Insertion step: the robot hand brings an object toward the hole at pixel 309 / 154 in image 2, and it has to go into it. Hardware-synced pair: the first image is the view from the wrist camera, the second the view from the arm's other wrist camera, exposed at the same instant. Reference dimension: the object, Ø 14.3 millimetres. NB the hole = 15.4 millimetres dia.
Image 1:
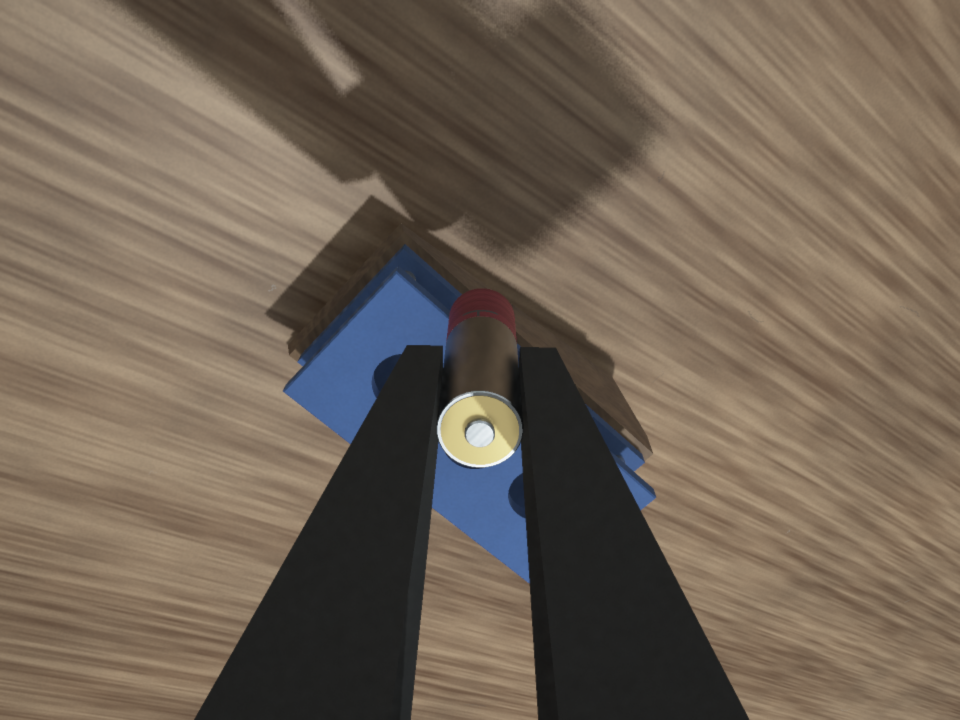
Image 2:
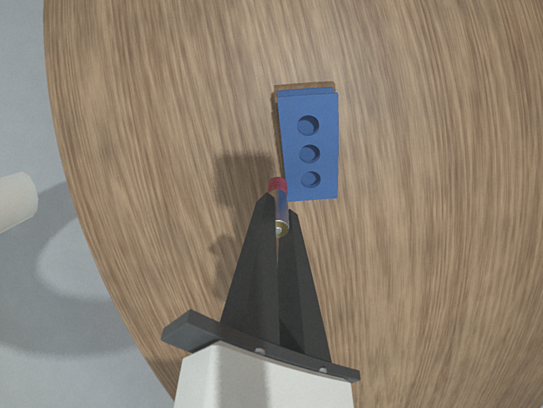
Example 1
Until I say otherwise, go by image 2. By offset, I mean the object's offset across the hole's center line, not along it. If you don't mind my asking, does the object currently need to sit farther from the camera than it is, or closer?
closer

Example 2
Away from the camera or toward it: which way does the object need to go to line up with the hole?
toward

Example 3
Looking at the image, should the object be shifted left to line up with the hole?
No

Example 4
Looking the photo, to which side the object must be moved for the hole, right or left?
Right
